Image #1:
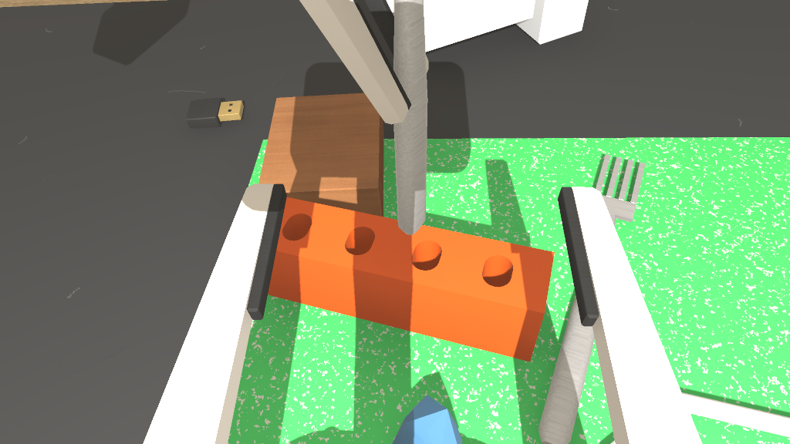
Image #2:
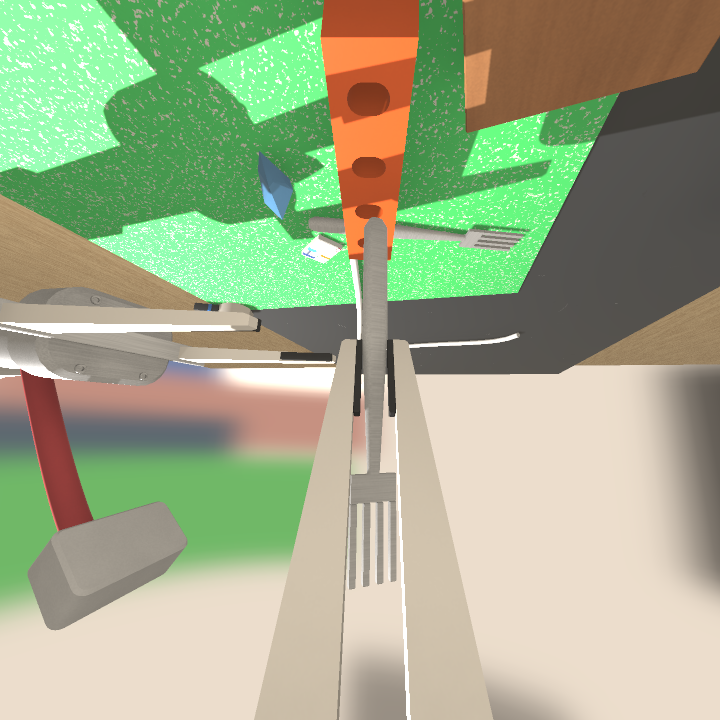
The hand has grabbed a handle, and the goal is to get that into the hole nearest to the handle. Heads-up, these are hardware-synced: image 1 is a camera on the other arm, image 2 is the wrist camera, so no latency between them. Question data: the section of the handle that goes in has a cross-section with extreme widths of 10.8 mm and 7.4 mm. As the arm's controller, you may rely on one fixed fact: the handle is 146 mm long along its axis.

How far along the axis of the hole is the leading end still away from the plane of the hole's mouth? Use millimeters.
9.2 mm

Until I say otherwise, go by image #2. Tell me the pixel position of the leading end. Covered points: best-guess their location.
(376, 220)

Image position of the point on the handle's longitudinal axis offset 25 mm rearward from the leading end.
(375, 272)

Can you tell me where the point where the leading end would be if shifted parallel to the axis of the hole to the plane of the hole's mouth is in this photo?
(376, 202)

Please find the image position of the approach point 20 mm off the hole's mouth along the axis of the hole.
(367, 249)

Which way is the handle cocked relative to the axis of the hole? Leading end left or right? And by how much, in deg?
2° left

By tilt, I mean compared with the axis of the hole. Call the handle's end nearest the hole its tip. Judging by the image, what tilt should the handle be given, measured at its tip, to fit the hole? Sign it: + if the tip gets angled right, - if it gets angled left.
2°

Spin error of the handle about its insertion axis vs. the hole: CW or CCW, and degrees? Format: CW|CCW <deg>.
CW 22

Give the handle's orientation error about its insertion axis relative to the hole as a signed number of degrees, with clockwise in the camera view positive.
22°

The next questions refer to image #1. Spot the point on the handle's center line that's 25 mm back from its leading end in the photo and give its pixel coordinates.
(411, 177)

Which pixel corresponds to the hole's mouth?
(426, 255)

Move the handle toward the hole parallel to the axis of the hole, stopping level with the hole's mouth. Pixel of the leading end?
(412, 244)

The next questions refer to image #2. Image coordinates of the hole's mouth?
(369, 212)

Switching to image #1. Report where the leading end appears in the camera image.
(411, 228)

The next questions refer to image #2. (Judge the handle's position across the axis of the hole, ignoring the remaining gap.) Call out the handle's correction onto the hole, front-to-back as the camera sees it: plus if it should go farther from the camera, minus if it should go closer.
+6.3 mm

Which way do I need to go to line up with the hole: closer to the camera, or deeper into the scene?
Deeper into the scene.

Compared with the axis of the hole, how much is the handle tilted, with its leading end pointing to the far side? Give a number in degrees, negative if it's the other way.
-1

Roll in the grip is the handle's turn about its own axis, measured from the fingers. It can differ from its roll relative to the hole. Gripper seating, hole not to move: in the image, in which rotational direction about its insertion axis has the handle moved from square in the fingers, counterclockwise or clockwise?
Clockwise
